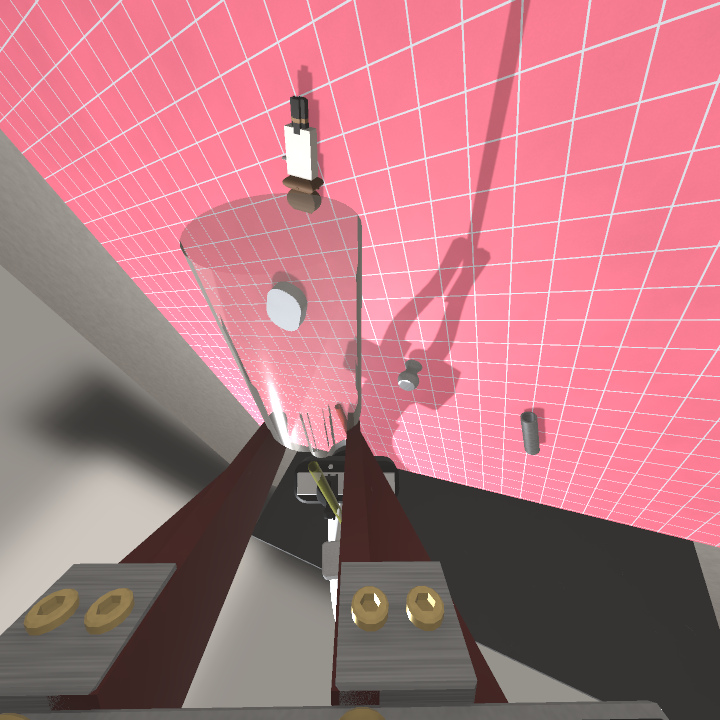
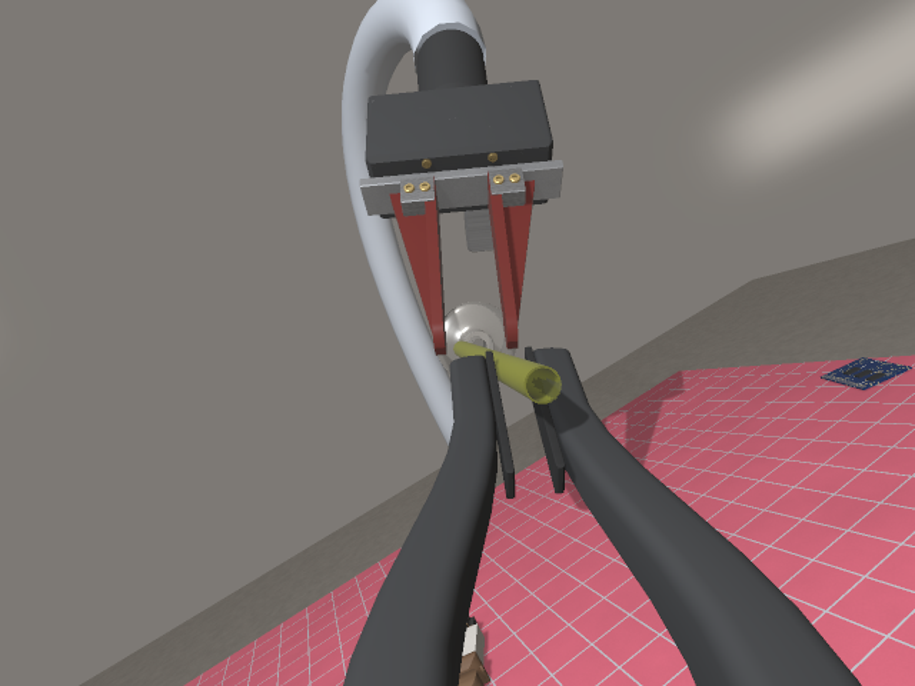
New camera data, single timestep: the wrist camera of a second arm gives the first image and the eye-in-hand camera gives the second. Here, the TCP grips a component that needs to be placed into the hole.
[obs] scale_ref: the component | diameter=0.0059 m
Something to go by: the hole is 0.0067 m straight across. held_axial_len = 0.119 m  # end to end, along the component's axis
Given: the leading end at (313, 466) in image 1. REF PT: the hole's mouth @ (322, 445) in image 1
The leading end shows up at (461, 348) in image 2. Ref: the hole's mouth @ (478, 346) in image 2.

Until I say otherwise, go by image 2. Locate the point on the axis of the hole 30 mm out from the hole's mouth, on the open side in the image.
(482, 352)
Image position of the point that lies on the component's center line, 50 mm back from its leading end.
(480, 357)
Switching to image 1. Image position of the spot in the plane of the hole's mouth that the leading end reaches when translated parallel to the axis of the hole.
(307, 448)
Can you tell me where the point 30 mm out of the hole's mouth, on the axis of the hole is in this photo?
(327, 469)
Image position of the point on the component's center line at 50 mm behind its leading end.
(329, 496)
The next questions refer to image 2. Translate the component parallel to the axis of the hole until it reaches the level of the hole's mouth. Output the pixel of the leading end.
(461, 345)
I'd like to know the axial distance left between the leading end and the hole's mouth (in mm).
22.6 mm
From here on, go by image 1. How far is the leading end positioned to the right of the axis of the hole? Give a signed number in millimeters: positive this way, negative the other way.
-7.1
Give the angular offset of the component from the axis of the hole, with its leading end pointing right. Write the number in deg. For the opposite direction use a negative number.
-5
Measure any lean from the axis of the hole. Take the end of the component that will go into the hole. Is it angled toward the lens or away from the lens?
Away from the lens
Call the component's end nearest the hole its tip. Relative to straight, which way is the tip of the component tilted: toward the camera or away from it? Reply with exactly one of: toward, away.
away
